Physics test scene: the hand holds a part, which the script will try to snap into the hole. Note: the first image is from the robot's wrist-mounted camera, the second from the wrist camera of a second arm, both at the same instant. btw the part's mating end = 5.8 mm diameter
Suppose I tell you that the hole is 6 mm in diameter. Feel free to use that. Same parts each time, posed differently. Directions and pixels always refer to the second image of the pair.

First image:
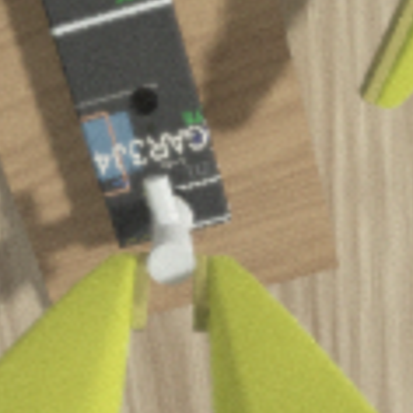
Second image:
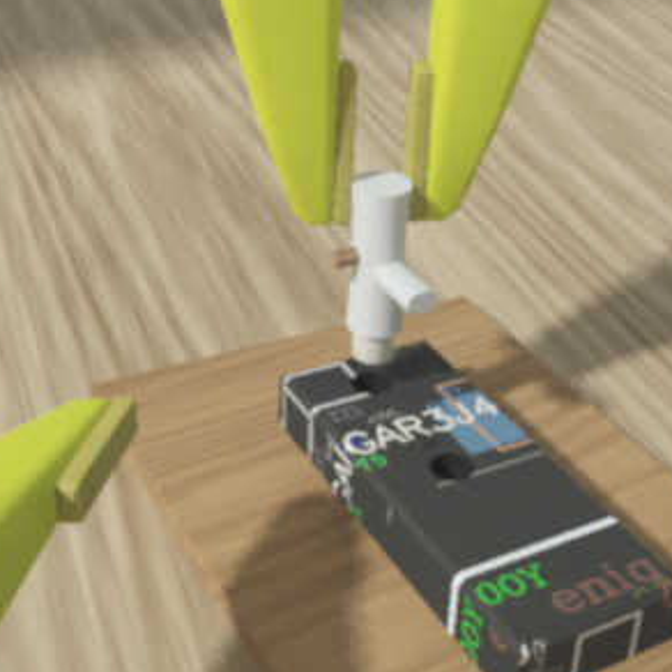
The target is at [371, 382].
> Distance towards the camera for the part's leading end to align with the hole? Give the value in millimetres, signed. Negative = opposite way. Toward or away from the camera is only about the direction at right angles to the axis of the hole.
-0.1
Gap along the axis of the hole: 5.1 mm

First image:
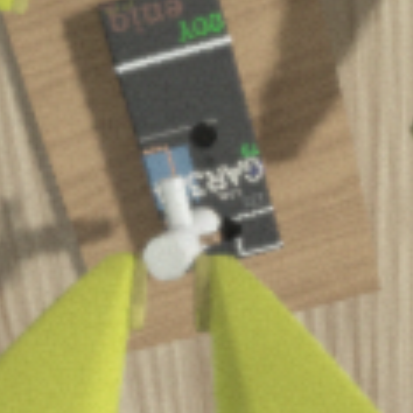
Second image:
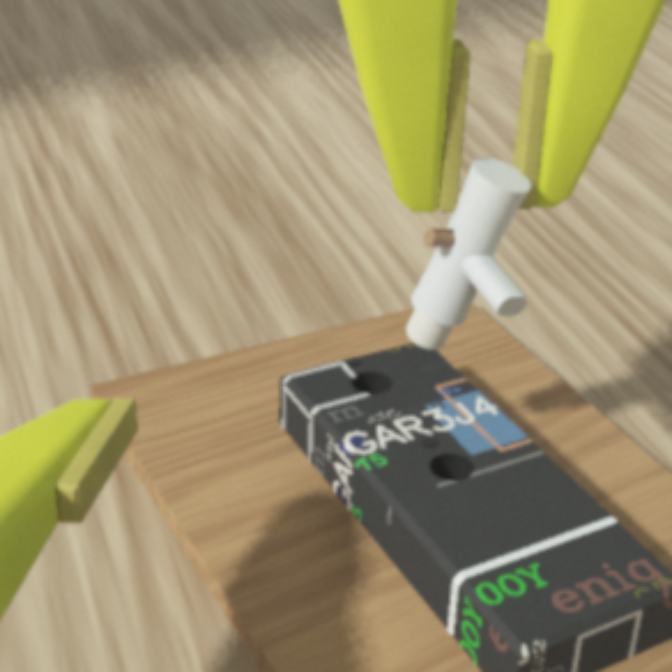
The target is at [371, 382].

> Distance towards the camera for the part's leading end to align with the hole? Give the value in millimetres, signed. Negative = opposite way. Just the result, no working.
-4.6
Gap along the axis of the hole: 11.3 mm
